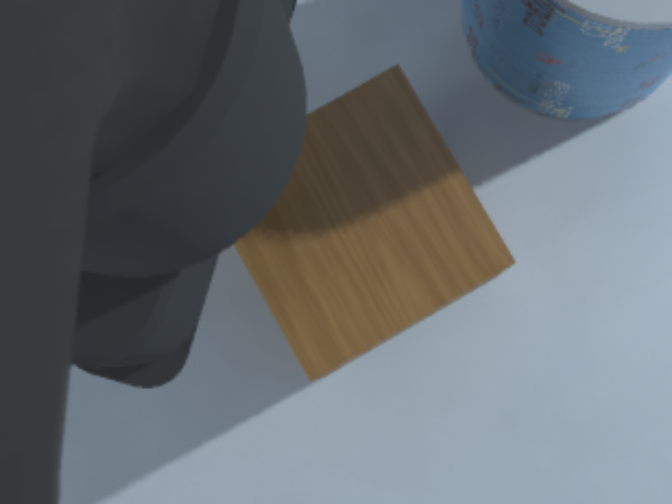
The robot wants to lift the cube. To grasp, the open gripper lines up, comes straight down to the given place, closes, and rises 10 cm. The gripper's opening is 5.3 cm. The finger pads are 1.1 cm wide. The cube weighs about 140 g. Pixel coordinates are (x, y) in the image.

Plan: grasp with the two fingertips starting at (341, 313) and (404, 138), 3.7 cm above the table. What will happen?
A finger hits the cube on the way in.
